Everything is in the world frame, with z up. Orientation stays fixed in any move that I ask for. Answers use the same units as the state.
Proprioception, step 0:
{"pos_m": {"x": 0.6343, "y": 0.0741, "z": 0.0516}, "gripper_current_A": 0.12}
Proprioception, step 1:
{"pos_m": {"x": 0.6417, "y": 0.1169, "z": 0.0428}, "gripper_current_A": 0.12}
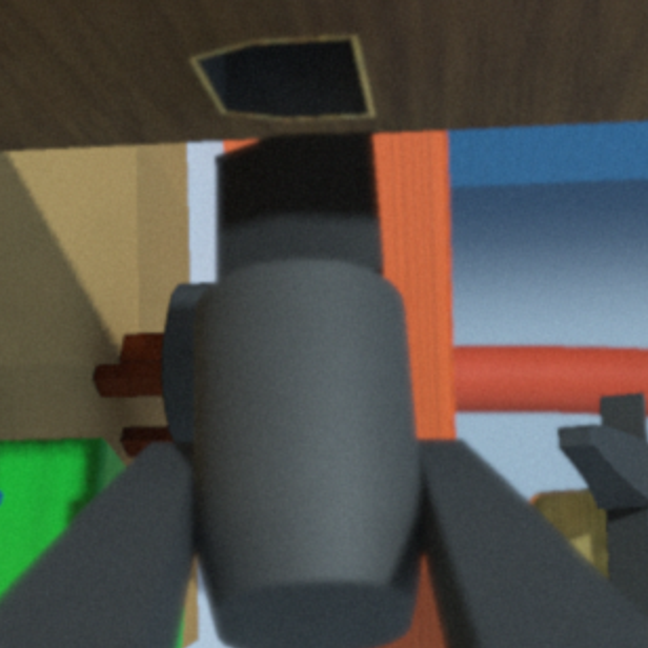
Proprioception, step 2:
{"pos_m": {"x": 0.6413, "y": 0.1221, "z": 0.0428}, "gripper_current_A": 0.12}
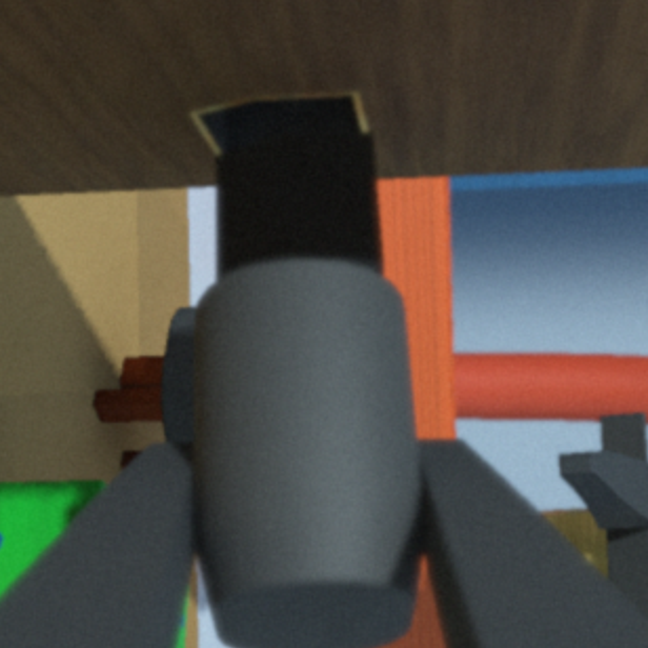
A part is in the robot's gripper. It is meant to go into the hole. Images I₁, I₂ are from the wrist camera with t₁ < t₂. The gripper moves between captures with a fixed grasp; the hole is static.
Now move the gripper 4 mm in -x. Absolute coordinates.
{"x": 0.6373, "y": 0.1221, "z": 0.0428}
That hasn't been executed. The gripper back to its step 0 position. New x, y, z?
{"x": 0.6343, "y": 0.0741, "z": 0.0516}
